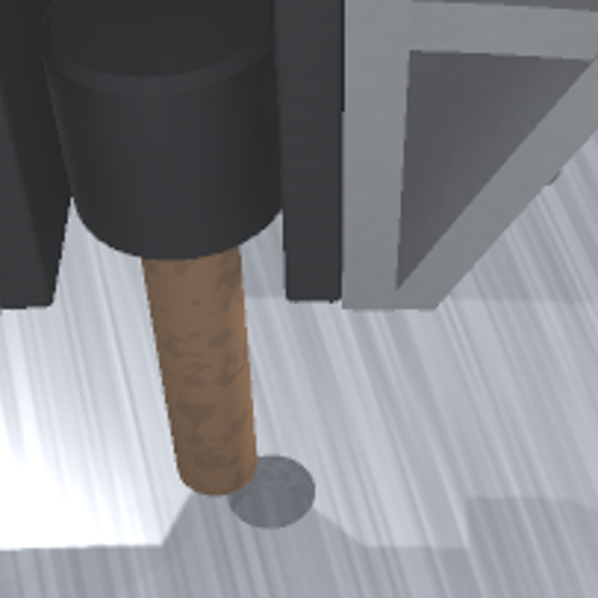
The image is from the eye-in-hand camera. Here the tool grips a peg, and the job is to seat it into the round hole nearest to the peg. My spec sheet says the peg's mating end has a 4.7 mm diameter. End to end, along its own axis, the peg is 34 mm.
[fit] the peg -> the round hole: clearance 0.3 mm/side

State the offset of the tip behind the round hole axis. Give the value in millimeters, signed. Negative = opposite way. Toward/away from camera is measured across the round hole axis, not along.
0
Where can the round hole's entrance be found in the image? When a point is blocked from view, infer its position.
(271, 491)
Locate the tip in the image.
(217, 466)
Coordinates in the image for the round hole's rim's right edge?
(315, 487)
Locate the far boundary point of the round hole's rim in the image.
(267, 455)
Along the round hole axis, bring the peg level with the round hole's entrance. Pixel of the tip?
(220, 489)
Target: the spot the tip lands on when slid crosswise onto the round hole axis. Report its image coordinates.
(269, 468)
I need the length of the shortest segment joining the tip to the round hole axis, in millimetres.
3 mm
